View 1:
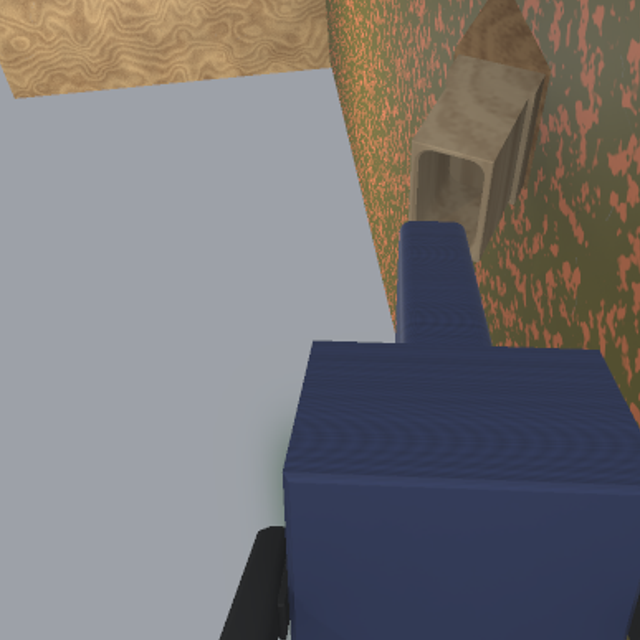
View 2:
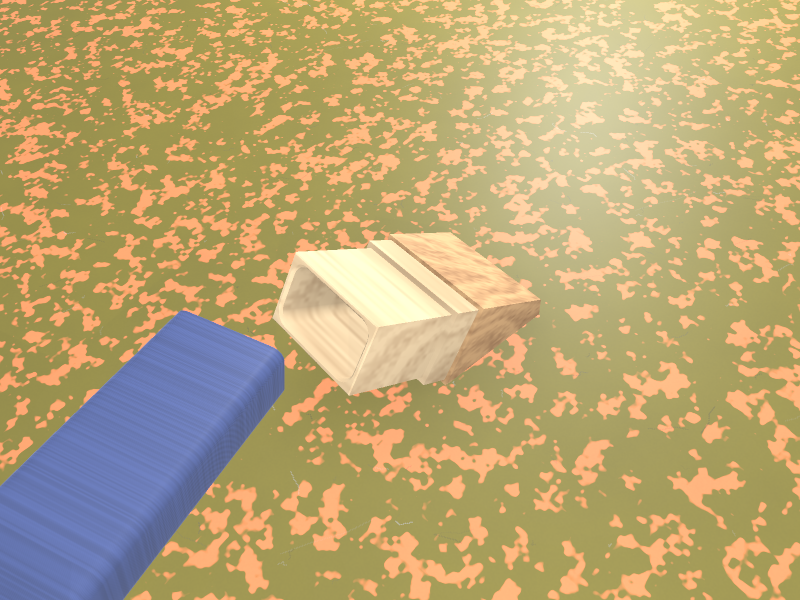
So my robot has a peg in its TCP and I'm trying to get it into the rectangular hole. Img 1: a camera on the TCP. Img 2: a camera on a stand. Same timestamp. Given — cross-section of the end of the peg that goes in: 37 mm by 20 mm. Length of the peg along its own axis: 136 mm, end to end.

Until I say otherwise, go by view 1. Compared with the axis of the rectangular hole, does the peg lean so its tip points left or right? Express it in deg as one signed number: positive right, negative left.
-11

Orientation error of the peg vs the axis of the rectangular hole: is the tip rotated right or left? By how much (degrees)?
Left, 11°

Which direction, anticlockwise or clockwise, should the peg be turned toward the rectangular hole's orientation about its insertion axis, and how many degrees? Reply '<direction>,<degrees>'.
clockwise,4

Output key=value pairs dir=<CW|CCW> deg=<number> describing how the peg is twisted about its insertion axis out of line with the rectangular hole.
dir=CCW deg=4

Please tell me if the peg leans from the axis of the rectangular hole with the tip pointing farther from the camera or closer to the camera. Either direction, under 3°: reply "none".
Farther

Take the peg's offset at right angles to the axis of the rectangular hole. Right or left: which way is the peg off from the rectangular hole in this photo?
It's off to the right.

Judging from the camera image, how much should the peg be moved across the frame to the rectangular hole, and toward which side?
6.5 mm toward the left

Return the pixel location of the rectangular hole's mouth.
x=446, y=205

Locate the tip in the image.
x=429, y=278

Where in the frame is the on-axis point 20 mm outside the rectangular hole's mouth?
x=424, y=244

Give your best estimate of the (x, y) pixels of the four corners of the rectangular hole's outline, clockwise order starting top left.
x=418, y=149, x=485, y=167, x=472, y=256, x=413, y=239

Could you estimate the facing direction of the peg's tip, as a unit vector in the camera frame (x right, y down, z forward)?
[0.04, -0.49, 0.87]

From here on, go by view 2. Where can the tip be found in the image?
x=231, y=352

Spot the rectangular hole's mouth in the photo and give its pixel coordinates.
x=320, y=322

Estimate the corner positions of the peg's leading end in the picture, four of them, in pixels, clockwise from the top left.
x=176, y=306, x=284, y=351, x=284, y=396, x=183, y=352

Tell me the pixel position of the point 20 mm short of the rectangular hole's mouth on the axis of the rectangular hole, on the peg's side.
x=272, y=329

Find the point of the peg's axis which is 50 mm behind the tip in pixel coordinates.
x=119, y=477

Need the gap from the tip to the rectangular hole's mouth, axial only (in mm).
33.2 mm

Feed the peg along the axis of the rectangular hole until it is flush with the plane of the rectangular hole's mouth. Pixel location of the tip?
x=314, y=338

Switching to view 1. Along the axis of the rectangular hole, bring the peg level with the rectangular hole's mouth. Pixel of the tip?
x=465, y=211
